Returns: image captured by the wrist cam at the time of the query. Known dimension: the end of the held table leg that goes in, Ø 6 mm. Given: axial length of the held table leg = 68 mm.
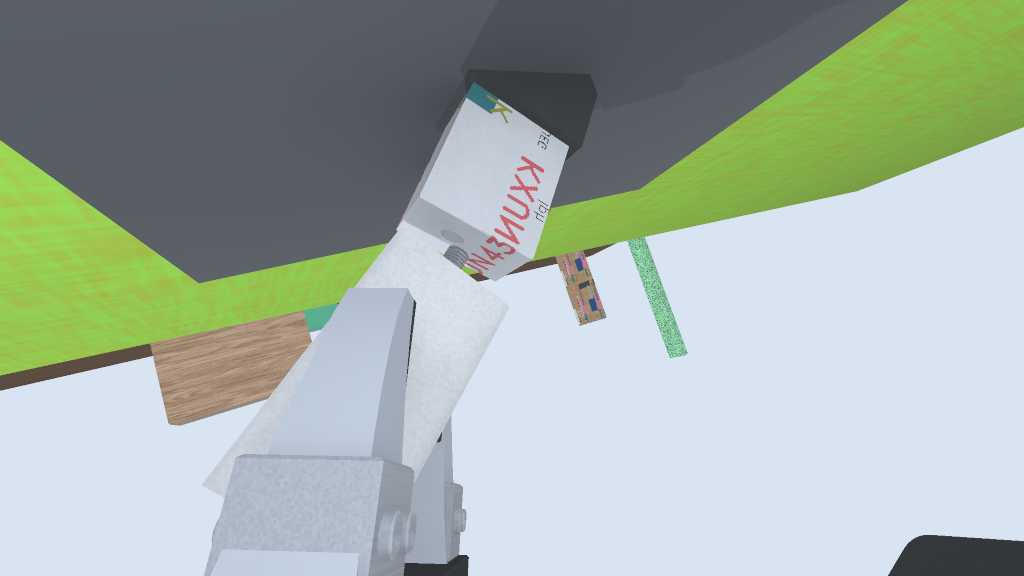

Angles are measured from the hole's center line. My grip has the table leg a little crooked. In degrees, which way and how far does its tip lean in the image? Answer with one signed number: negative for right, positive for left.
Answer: -9.7°
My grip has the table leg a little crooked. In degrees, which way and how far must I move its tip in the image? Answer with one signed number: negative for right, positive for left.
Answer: 9.7°
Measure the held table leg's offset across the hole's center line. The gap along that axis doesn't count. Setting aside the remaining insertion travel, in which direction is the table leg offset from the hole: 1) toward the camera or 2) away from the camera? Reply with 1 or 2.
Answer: 1
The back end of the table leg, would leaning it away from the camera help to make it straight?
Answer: Yes
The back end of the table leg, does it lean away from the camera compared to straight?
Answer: No
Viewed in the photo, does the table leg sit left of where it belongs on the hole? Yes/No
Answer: No
